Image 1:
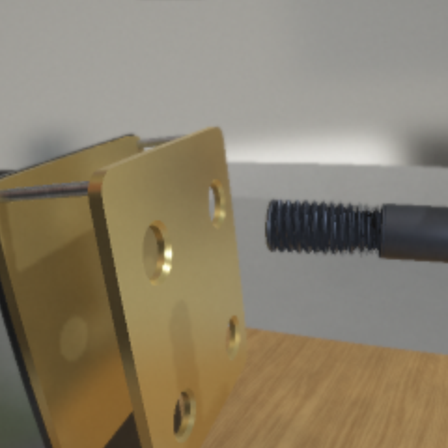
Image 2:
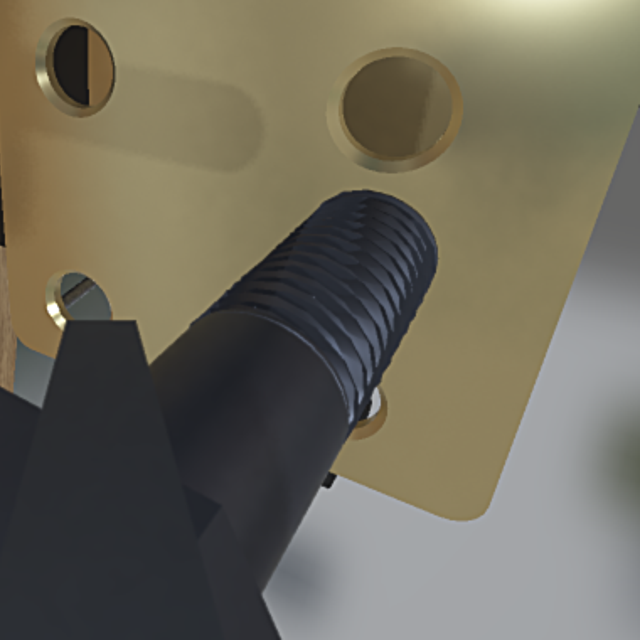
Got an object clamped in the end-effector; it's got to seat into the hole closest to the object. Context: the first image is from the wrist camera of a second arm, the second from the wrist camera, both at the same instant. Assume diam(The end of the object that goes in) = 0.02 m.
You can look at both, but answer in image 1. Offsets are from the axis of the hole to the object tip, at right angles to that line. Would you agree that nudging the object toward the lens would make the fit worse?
No
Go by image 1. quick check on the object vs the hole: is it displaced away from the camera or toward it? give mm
away from the camera, 7.7 mm
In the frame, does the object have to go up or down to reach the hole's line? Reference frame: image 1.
It has to go down in the frame.
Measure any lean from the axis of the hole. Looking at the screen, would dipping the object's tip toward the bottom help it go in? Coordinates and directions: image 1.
Yes
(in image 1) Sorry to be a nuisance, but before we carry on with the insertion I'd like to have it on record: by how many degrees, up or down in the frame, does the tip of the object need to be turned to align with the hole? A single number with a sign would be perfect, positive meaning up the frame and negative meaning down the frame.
-4°
